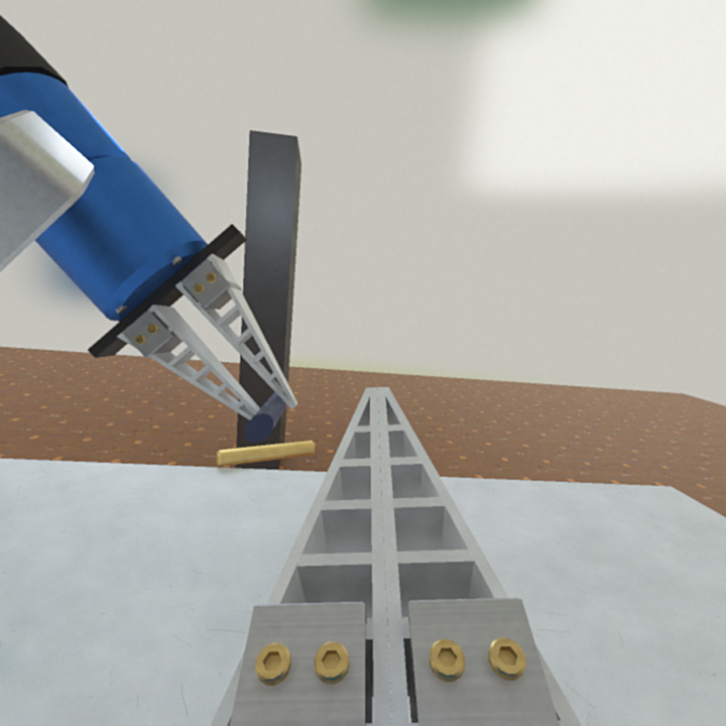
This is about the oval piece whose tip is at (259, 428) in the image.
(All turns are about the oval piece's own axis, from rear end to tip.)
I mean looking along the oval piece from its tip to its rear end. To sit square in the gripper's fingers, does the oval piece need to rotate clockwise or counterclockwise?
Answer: Clockwise
